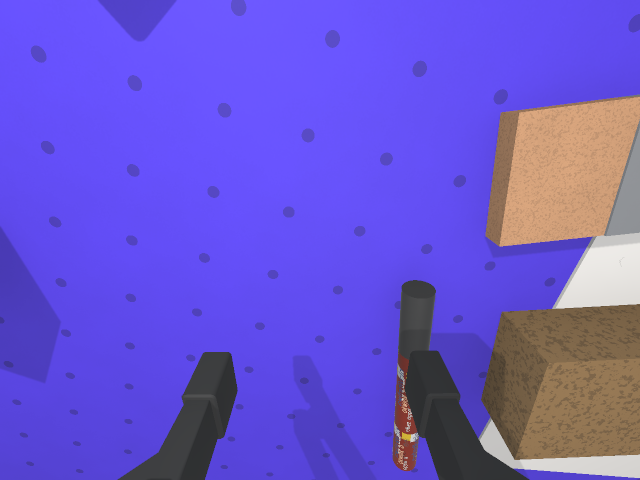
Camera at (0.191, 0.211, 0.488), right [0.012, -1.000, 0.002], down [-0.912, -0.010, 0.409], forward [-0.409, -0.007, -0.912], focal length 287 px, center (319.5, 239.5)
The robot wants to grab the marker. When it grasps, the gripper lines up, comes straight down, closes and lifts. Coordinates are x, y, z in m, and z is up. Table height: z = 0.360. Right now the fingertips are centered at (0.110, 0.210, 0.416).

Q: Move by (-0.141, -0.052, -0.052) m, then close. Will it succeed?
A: Yes.
